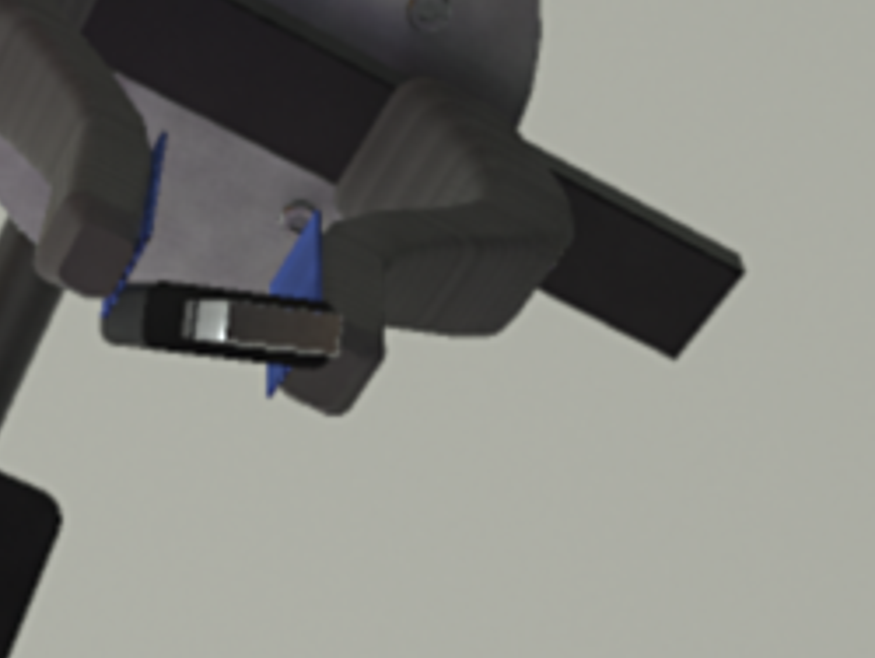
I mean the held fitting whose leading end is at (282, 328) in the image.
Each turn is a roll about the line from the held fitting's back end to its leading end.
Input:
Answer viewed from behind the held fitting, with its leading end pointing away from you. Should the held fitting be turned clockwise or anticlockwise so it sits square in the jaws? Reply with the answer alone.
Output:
anticlockwise
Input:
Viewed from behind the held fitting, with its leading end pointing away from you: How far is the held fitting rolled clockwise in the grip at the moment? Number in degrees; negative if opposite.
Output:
18
